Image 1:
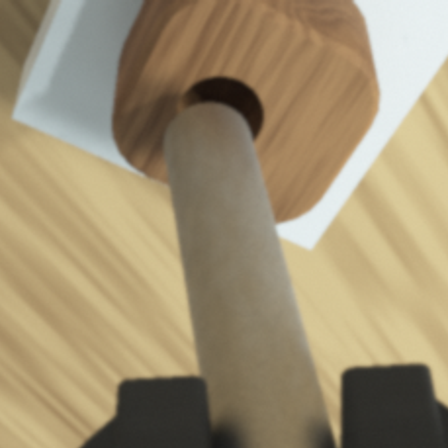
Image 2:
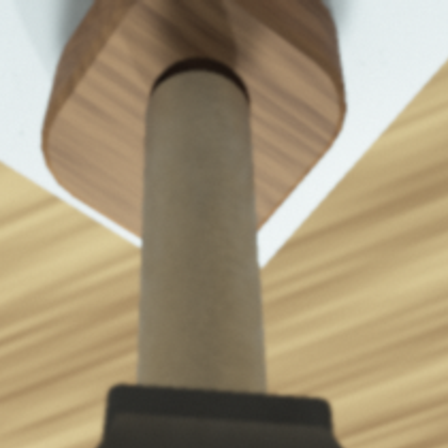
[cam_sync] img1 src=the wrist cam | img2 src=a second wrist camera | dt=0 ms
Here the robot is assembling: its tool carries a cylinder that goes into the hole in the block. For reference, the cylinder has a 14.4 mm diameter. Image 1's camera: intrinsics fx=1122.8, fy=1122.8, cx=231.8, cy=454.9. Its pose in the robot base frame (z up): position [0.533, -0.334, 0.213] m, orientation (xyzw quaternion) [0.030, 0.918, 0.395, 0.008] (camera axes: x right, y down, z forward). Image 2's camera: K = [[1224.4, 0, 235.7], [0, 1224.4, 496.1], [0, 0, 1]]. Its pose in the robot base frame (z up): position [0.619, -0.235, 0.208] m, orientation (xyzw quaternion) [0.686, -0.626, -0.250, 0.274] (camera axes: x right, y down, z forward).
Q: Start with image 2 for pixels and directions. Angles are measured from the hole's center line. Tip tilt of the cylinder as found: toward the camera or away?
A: As found, the tip is tilted 7° toward the camera.
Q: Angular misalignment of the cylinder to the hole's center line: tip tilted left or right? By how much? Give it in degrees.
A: Left, 2°
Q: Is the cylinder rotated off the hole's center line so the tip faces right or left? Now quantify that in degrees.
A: Left, 2°
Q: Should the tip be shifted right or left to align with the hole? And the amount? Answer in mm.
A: 0 mm
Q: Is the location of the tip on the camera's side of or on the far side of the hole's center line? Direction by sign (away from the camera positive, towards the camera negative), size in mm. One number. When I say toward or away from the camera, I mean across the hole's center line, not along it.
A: -2
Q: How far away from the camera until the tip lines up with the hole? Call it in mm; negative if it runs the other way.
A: 2
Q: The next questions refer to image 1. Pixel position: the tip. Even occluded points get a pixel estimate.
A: (206, 141)
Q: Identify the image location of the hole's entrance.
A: (220, 117)
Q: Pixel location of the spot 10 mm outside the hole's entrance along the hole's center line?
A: (220, 149)
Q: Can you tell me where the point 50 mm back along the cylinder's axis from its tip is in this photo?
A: (247, 327)
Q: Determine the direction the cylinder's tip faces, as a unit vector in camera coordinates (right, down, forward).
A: [-0.12, -0.69, 0.72]
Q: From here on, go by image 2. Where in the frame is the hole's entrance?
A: (199, 106)
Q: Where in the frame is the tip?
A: (197, 114)
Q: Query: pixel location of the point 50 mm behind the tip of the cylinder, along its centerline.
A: (201, 371)
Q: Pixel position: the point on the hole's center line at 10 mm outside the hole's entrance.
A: (198, 140)
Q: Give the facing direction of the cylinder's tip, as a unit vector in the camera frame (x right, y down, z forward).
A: [-0.03, -0.77, 0.64]
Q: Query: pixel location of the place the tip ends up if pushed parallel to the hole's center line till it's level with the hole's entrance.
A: (198, 91)
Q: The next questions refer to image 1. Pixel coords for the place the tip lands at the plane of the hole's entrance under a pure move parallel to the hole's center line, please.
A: (207, 119)
